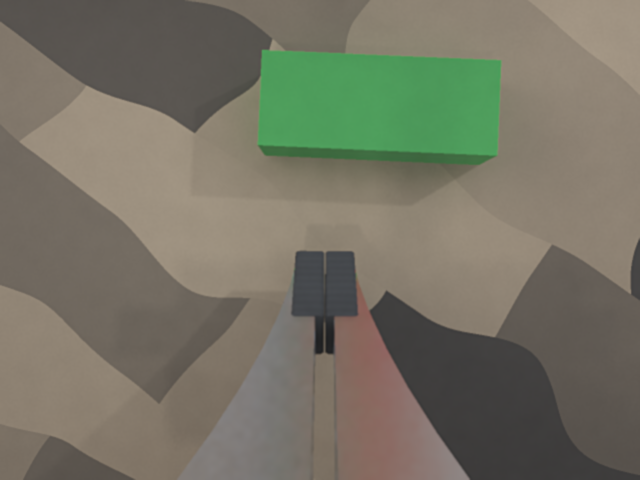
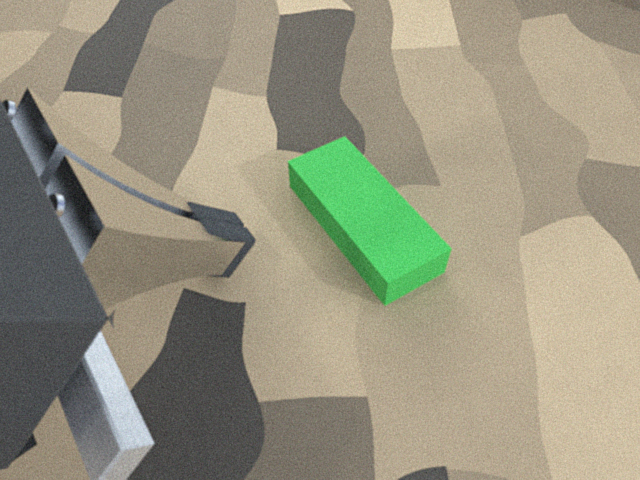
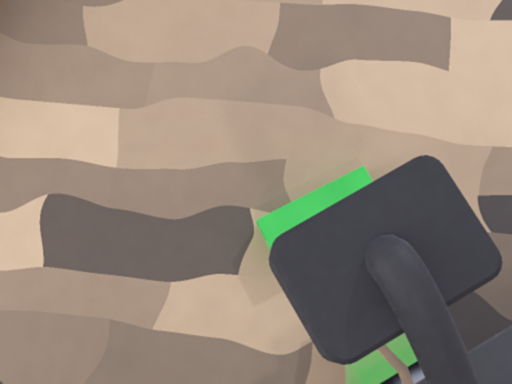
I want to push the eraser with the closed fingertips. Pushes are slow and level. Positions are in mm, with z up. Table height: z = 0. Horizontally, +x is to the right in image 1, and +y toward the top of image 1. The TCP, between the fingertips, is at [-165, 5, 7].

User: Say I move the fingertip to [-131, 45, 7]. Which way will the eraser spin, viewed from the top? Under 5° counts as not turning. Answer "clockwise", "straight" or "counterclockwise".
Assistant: counterclockwise

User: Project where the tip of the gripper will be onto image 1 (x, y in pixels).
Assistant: [457, 118]
